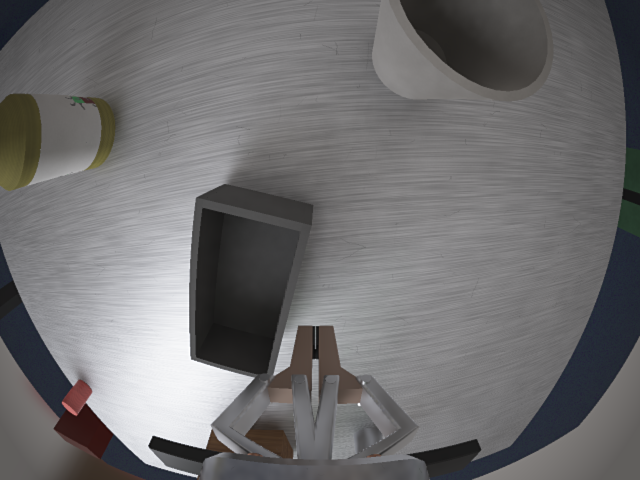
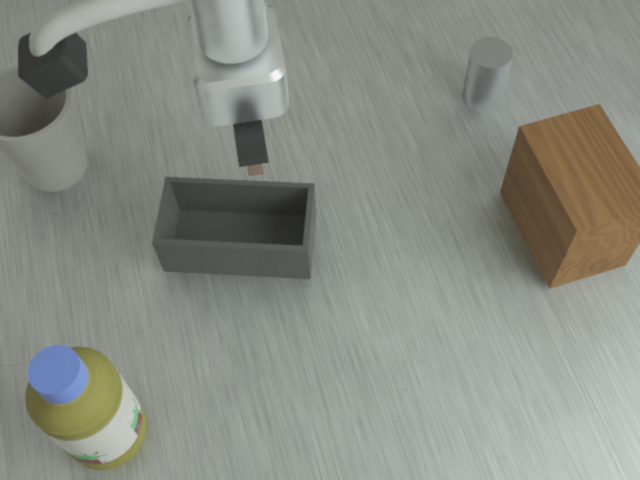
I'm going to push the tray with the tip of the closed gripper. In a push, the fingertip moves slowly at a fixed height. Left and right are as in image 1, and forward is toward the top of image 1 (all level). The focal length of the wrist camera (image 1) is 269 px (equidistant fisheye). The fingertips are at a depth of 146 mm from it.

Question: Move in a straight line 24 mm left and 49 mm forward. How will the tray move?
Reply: It slides, and turns counterclockwise by about 25° (seen from above).

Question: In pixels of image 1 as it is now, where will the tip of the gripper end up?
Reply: (265, 253)

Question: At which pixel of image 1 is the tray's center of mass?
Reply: (247, 284)
